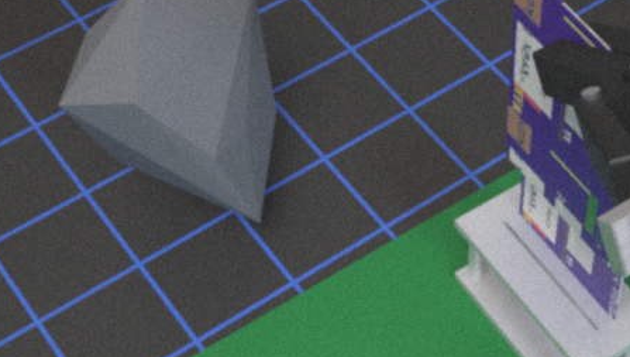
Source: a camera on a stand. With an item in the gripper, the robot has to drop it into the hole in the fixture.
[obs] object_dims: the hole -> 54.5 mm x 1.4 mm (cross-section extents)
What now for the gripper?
It's lined up and straight, so guide it straight in.
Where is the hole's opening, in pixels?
(549, 273)
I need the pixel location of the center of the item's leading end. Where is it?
(556, 209)
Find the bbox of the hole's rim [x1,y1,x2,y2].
[503, 221, 597, 328]
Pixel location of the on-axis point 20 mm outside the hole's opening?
(552, 241)
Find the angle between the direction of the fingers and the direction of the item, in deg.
58
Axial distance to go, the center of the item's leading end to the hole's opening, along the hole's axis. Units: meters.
0.0381 m
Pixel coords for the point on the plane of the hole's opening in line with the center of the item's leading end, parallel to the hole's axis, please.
(548, 273)
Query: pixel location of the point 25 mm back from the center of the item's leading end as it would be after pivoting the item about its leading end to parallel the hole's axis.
(561, 161)
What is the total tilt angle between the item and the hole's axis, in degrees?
0
